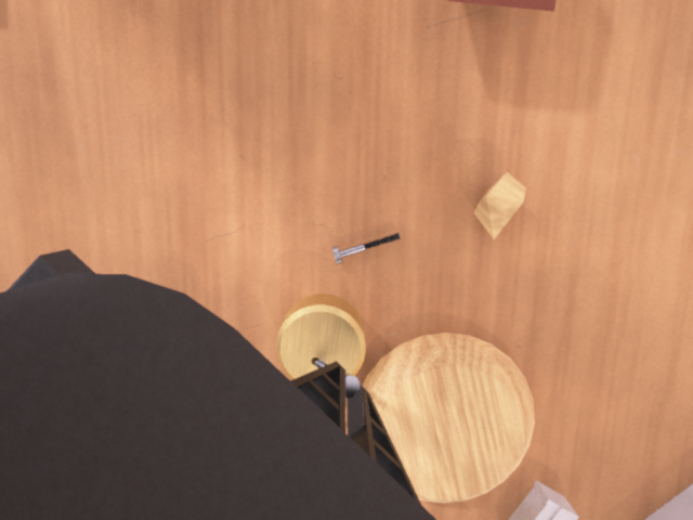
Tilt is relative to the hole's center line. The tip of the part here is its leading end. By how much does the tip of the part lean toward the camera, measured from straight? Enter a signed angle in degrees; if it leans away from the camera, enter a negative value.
-11°
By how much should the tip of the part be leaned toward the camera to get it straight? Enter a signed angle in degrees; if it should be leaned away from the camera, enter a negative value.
11°
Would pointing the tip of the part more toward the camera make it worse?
No
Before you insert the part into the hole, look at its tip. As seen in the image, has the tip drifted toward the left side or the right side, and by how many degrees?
The left side, 23 degrees
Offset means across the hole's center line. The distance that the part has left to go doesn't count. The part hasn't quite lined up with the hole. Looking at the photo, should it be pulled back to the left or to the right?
It should be pulled back to the left.
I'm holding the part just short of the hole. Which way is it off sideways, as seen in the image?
Right.
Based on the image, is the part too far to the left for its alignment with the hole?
No
